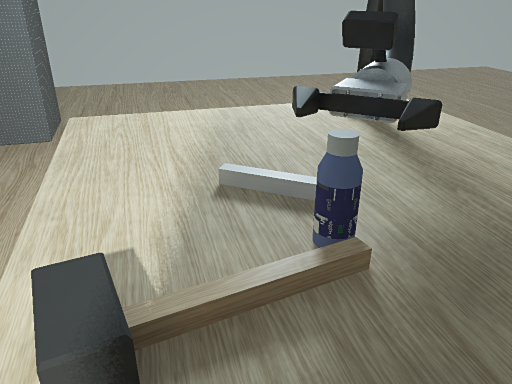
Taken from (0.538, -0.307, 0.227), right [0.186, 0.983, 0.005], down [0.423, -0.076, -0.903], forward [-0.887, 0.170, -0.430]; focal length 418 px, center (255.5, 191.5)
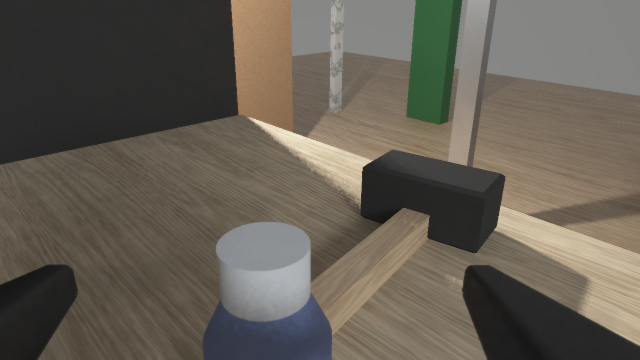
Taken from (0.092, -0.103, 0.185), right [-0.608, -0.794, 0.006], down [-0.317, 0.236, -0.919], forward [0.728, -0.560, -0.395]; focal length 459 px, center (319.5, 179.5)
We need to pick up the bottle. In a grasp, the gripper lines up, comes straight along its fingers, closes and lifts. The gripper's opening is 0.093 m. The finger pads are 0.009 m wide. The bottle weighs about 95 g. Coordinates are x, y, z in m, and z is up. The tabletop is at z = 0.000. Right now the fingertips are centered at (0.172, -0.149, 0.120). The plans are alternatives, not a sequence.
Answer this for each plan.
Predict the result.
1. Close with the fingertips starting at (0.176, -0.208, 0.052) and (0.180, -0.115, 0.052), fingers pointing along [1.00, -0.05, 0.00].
It slips out as the fingers close.
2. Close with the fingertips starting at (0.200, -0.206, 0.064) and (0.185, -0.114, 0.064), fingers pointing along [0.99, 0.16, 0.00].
It's held firmly, and lifts cleanly.
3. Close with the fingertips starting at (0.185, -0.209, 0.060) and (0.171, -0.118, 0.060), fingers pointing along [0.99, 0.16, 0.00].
A finger catches its edge, and pushes it aside.
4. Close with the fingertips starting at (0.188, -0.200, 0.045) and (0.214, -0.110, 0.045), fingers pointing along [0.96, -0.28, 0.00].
It's held firmly, and lifts cleanly.
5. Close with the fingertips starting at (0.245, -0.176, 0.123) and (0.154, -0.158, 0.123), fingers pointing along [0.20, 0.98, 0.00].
The fingers miss it, and close on air.
